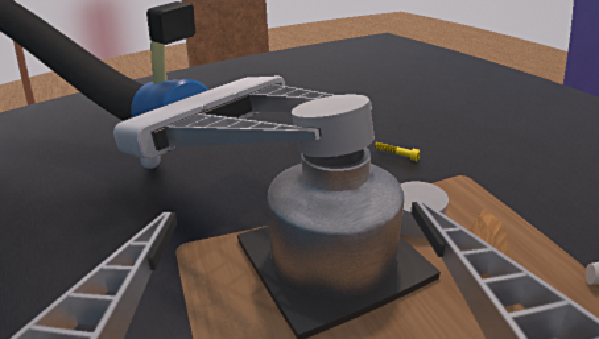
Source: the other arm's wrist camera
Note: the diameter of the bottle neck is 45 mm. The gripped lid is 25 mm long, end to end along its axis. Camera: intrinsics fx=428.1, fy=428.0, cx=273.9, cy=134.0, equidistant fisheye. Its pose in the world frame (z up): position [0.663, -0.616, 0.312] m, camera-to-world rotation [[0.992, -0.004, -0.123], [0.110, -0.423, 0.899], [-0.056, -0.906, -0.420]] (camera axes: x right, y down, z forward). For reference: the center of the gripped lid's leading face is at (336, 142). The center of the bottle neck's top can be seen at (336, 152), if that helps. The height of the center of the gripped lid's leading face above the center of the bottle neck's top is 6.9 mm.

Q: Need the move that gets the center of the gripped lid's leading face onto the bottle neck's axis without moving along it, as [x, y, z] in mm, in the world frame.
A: [-0.1, -0.1, 0.0]
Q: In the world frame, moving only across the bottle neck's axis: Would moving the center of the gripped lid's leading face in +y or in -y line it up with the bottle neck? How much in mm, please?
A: -y, 0.1 mm
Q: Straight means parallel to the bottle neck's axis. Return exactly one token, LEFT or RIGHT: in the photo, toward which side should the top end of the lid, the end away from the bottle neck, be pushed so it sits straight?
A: RIGHT
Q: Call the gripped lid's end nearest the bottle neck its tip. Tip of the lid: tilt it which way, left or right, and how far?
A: 9.1° to the left
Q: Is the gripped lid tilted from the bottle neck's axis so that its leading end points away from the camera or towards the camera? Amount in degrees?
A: towards, 7.0 deg
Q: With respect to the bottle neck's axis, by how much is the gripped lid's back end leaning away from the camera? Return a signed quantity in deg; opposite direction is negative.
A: 7.0
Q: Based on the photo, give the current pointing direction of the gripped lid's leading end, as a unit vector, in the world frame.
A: [0.16, -0.12, -0.98]
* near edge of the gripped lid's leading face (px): (335, 156)
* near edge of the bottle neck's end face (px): (336, 168)
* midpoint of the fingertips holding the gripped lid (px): (346, 119)
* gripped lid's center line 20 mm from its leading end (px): (331, 112)
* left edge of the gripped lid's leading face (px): (298, 148)
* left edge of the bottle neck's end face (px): (302, 152)
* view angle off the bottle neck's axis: 62.6 deg
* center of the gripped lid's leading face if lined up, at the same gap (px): (336, 142)
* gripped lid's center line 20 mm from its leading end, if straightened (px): (336, 113)
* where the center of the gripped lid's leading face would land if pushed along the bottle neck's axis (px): (336, 152)
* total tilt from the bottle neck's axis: 11.5 deg
